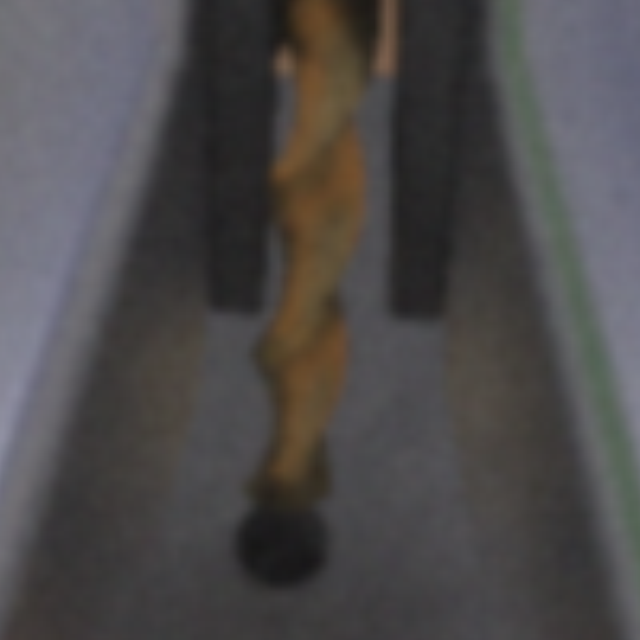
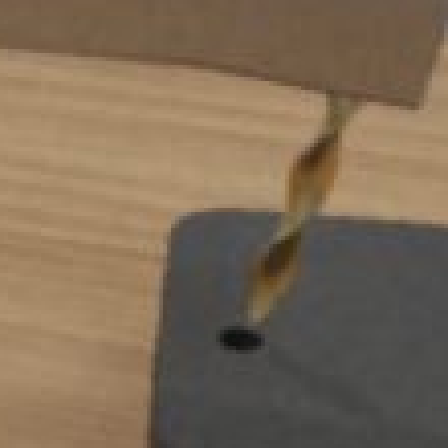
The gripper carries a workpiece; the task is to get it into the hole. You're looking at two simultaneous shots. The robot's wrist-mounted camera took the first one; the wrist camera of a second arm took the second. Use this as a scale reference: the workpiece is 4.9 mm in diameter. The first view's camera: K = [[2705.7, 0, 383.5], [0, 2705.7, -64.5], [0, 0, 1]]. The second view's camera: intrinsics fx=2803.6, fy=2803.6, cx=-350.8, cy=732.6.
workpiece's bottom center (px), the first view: (286, 490)
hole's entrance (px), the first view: (282, 542)
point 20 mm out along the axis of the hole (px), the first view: (284, 389)
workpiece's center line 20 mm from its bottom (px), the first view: (307, 253)
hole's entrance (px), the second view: (240, 339)
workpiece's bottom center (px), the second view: (257, 311)
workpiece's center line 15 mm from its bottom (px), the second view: (304, 195)
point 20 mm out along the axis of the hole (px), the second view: (263, 176)
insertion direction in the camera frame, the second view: [0.01, 0.78, 0.63]
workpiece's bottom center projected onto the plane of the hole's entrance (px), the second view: (253, 341)
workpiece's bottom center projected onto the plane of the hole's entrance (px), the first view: (286, 517)
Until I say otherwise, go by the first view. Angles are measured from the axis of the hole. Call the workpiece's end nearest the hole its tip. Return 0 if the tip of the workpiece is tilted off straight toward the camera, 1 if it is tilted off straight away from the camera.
0
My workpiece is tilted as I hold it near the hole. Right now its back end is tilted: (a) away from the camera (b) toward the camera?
a
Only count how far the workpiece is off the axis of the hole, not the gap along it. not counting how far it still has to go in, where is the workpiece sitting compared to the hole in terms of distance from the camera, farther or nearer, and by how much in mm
farther, 1.4 mm
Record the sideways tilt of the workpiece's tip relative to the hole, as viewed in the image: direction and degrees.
Left, 2°
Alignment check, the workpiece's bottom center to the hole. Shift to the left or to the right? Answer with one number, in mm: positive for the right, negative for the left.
-0.2
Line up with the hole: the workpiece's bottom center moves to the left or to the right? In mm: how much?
0.2 mm left
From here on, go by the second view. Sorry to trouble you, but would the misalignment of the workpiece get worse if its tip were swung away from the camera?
Yes
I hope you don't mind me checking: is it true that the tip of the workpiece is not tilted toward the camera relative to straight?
Yes
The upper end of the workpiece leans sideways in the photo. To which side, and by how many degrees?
Right, 12°
